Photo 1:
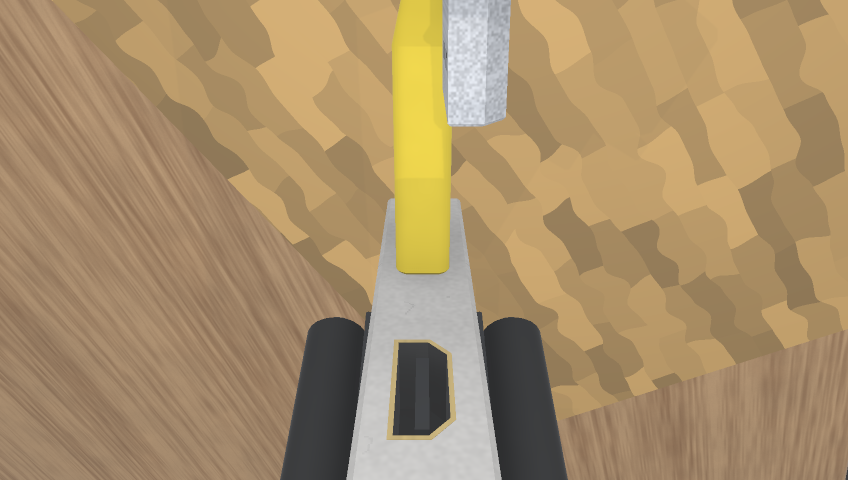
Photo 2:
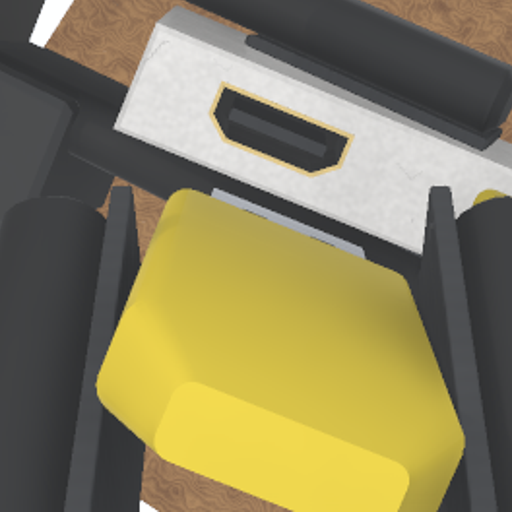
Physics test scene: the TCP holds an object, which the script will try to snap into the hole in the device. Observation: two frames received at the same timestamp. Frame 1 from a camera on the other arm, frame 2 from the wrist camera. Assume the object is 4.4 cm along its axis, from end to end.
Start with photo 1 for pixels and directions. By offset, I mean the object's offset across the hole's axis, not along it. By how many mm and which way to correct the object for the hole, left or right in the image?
4.1 mm left
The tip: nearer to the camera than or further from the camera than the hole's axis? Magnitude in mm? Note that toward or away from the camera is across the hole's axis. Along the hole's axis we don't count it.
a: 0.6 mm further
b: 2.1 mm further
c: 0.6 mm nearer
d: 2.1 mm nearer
b
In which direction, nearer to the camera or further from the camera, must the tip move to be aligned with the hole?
nearer
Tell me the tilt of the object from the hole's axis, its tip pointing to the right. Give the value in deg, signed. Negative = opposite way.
+0.6
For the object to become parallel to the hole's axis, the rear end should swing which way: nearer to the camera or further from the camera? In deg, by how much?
nearer, 0.1°
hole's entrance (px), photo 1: (422, 384)
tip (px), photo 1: (471, 106)
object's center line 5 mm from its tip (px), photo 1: (473, 44)
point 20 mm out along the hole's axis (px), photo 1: (422, 191)
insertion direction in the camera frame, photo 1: [0.00, 0.91, 0.41]
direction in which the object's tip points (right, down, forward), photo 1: [0.01, 0.91, 0.41]
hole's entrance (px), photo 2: (277, 134)
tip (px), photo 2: (278, 240)
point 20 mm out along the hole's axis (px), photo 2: (277, 172)
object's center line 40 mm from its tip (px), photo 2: (281, 429)
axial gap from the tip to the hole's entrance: 26.8 mm
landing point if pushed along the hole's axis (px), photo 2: (279, 175)
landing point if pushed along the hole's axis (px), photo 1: (463, 372)
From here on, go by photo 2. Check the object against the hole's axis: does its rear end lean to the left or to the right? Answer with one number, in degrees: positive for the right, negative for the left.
+0.3
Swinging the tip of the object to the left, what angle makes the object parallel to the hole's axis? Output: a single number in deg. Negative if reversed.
-0.3
